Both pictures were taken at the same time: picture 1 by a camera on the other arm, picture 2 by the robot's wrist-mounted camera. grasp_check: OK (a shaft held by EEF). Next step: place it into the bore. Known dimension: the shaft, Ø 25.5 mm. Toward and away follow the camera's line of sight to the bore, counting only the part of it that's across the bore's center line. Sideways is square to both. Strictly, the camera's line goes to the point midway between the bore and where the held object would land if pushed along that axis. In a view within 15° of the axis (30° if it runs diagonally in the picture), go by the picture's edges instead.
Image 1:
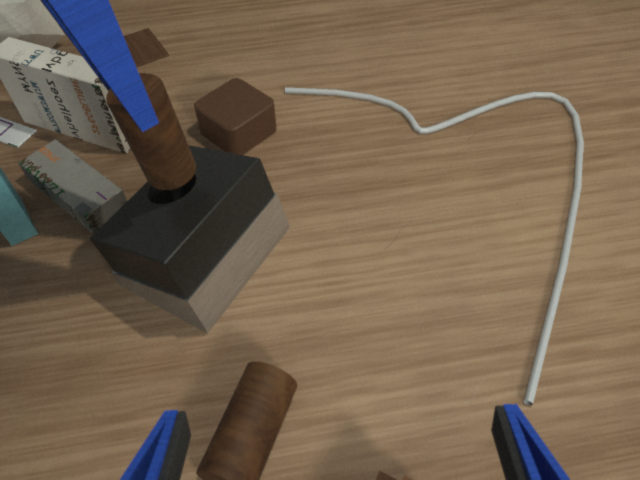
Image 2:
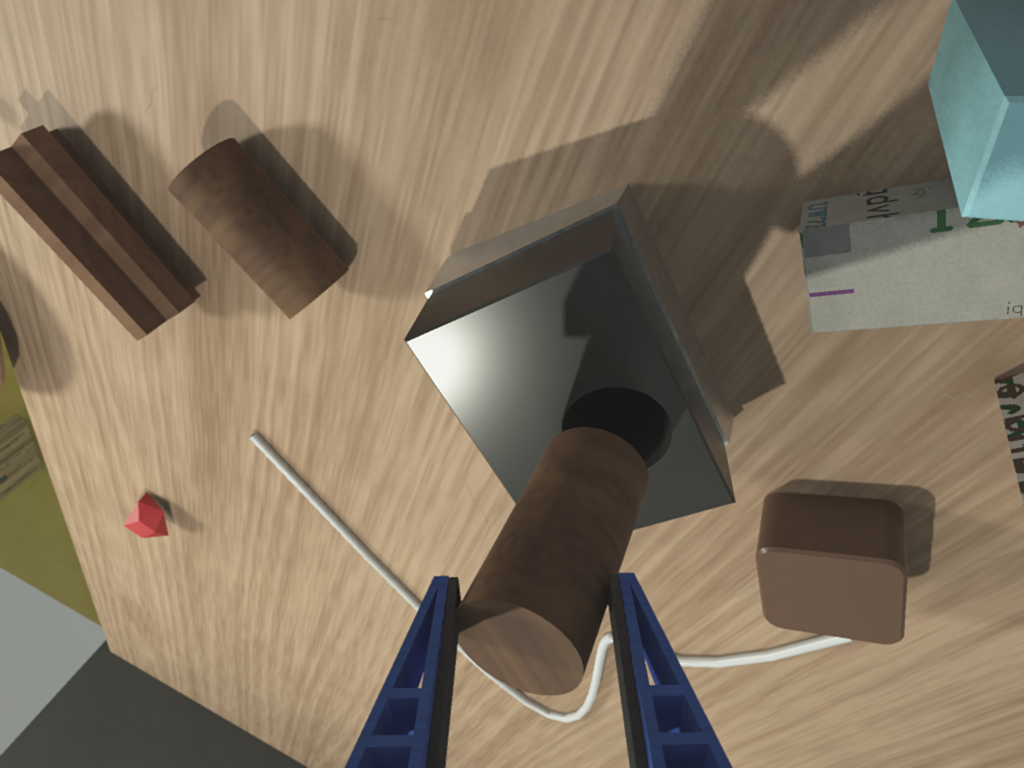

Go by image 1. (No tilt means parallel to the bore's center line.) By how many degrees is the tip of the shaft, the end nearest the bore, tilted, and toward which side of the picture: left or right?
3° to the left
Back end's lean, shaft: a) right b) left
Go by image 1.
a
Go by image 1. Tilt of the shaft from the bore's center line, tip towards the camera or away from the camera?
away
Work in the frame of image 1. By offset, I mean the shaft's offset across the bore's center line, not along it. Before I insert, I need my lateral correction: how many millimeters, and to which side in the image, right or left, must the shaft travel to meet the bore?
4 mm, left
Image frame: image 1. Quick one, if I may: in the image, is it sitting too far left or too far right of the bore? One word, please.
right
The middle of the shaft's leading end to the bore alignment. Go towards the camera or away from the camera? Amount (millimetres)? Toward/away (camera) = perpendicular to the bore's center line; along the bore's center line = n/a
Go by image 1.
4 mm away
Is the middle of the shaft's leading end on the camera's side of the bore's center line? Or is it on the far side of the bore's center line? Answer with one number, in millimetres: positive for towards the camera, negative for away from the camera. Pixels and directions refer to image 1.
4
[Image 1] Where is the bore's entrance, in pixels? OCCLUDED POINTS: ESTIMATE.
[171, 186]
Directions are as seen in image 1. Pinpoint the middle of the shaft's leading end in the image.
[171, 170]
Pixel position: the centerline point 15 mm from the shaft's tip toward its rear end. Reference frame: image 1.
[161, 150]
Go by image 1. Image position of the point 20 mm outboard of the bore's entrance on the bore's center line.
[155, 156]
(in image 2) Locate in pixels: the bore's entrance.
[616, 432]
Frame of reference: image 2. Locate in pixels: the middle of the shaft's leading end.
[595, 470]
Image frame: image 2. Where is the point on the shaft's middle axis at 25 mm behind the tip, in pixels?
[562, 545]
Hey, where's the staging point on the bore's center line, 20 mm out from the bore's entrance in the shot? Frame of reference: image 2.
[615, 486]
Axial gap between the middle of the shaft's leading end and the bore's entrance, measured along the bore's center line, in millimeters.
11 mm
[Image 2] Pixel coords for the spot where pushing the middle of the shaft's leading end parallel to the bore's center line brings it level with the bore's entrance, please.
[597, 442]
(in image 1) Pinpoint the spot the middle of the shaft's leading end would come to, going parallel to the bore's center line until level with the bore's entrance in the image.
[180, 187]
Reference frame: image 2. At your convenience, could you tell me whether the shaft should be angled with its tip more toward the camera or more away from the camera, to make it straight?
Away
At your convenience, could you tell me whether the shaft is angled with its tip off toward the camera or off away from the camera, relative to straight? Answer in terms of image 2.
Toward
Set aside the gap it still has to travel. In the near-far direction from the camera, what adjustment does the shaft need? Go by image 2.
Move it nearer the camera.
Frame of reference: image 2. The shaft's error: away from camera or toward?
Away from the camera.
